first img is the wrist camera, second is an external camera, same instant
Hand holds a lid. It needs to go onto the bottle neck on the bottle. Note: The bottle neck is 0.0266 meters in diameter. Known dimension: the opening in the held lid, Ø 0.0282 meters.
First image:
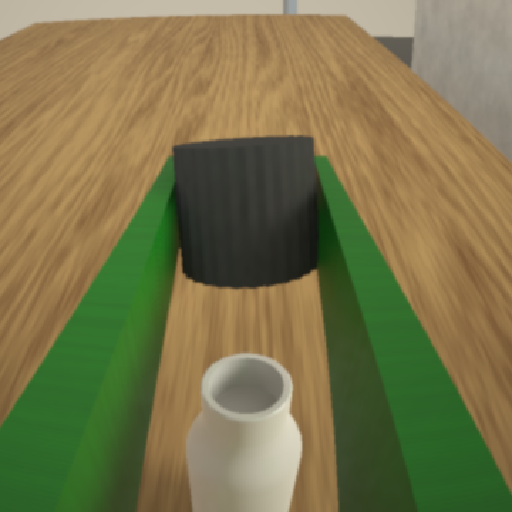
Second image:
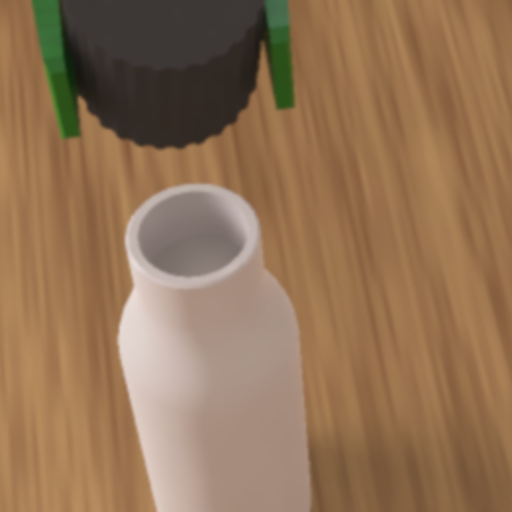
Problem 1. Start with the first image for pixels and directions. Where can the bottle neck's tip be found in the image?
x=246, y=384
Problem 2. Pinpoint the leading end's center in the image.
x=250, y=265
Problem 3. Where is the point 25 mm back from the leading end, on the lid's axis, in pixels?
x=244, y=160
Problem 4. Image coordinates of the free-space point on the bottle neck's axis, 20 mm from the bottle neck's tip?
x=248, y=338
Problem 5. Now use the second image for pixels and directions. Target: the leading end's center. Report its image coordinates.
x=165, y=63
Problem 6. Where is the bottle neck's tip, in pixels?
x=192, y=233
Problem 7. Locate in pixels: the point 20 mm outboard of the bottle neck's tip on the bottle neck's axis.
x=181, y=163
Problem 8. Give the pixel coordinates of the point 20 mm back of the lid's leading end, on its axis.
x=164, y=4
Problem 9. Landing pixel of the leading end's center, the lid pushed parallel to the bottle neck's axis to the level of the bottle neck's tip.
x=192, y=232
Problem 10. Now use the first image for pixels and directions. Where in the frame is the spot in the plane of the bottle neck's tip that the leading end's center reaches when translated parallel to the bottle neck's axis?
x=246, y=385
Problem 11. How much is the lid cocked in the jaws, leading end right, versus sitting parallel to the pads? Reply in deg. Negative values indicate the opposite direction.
4.1
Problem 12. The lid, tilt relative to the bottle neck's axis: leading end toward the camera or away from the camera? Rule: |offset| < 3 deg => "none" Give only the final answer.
Toward
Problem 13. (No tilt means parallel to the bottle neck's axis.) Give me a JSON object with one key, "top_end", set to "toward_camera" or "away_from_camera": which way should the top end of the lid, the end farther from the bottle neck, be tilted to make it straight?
{"top_end": "toward_camera"}
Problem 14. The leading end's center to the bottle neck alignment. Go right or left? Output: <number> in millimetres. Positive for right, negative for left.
-0.1
